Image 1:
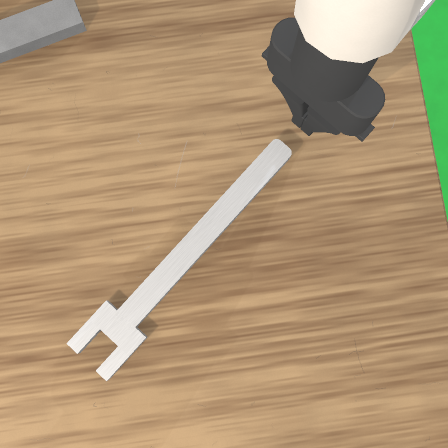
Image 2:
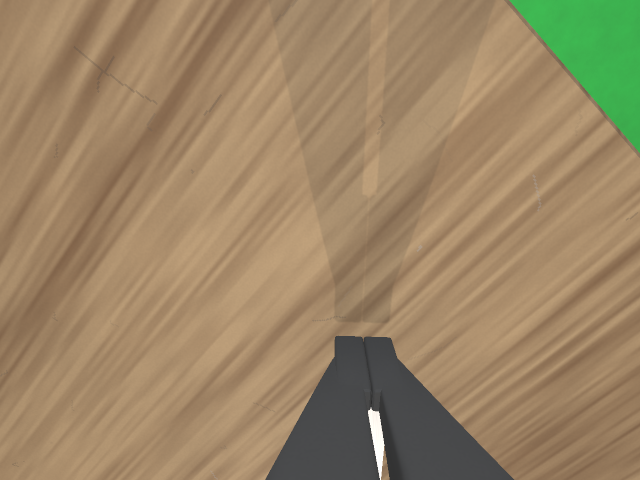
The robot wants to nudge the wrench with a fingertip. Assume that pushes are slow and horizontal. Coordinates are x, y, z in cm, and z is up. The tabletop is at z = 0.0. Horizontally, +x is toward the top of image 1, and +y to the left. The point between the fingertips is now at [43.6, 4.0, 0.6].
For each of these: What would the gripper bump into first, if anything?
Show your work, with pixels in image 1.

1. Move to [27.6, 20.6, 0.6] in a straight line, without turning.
Path of the gripper's tip: [302, 125] to [81, 335]
Height above the table: 0.6 cm to 0.6 cm
After 1.9 cm, a finger hits the wrench at [284, 144].
Answer: The wrench
